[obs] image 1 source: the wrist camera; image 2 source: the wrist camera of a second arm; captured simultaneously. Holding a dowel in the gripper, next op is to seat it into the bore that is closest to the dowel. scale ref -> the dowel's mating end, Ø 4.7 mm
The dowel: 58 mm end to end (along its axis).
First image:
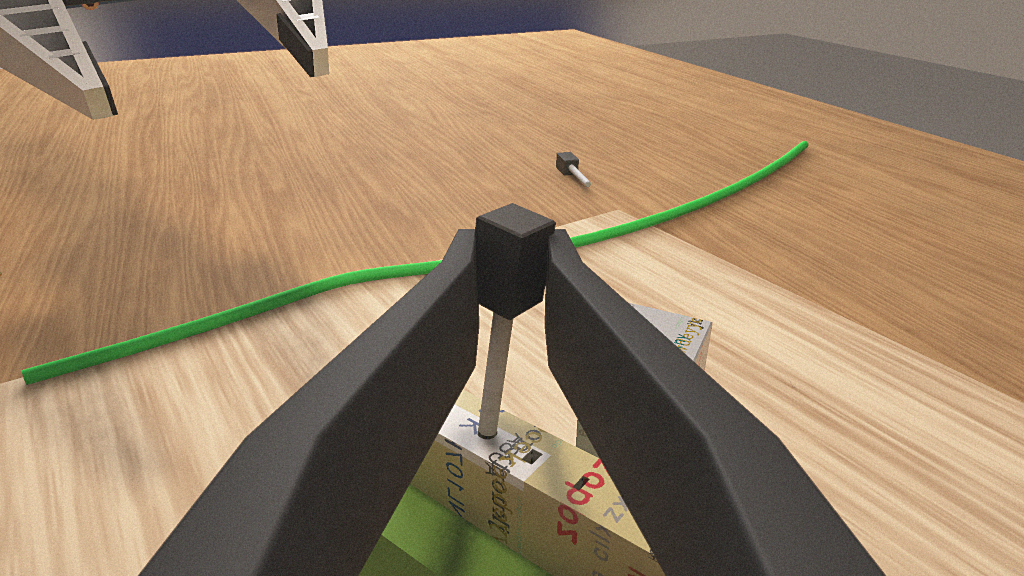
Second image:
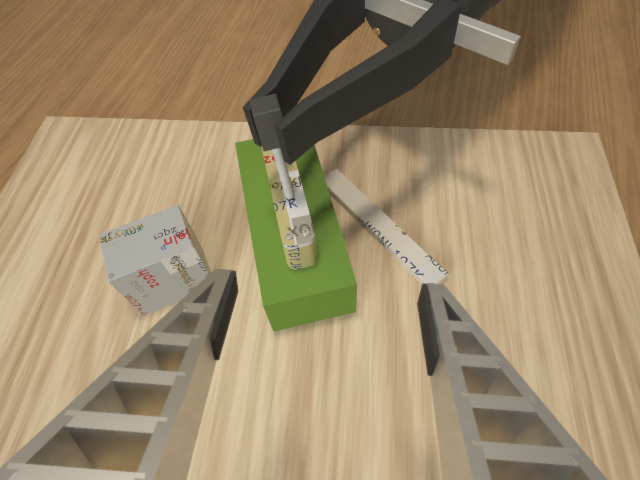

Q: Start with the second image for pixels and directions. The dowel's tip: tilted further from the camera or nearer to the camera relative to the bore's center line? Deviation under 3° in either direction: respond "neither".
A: Nearer
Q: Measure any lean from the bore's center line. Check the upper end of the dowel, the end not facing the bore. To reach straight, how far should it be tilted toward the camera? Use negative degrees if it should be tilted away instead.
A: 6°
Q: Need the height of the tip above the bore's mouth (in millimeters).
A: 0.4
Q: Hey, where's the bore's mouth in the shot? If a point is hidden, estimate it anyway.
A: (290, 196)
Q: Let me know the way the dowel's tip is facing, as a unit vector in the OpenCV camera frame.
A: [0.13, 0.60, 0.79]
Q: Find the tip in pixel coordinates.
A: (290, 196)
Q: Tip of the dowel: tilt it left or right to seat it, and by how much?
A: Left by 4°
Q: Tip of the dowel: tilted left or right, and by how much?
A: Right by 4°
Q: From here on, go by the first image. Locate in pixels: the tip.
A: (487, 431)
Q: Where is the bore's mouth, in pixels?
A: (487, 432)
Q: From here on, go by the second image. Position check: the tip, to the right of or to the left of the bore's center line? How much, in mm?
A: 0.1 mm left
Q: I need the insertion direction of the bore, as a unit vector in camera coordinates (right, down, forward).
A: [0.05, 0.52, 0.85]
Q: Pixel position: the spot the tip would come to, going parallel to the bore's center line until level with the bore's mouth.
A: (290, 197)
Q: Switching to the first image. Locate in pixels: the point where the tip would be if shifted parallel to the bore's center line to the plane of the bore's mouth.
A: (487, 432)
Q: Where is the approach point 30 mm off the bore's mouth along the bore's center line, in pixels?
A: (485, 329)
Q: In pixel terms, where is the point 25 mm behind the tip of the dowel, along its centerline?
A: (498, 348)
